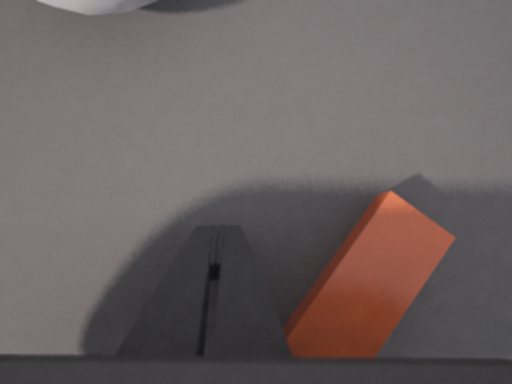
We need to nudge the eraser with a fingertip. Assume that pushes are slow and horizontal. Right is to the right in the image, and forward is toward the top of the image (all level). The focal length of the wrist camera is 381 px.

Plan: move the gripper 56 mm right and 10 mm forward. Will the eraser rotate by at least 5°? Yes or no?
Yes

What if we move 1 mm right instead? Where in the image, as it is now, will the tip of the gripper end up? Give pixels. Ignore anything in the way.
[222, 232]

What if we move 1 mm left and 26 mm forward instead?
[218, 148]
